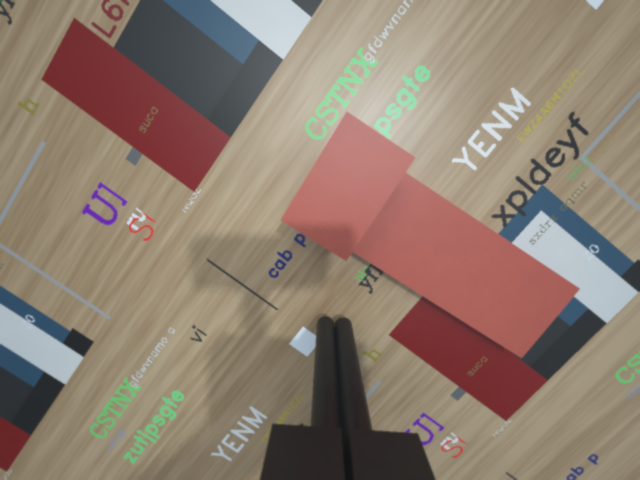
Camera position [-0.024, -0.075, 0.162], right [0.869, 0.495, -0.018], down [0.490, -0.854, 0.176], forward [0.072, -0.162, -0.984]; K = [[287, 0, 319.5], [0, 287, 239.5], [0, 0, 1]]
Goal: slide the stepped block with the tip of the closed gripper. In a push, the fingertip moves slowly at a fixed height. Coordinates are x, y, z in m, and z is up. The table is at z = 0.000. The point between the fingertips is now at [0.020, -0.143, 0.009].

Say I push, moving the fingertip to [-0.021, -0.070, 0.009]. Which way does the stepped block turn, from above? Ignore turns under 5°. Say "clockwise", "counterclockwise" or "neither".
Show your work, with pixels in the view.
The push goes from [333, 331] to [335, 183].
In the view, it goes mostly up.
The center of mass is at [406, 231].
The push's line passes left of the center of mass.
Pushing up, left of the center of mass, turns it clockwise.
Answer: clockwise
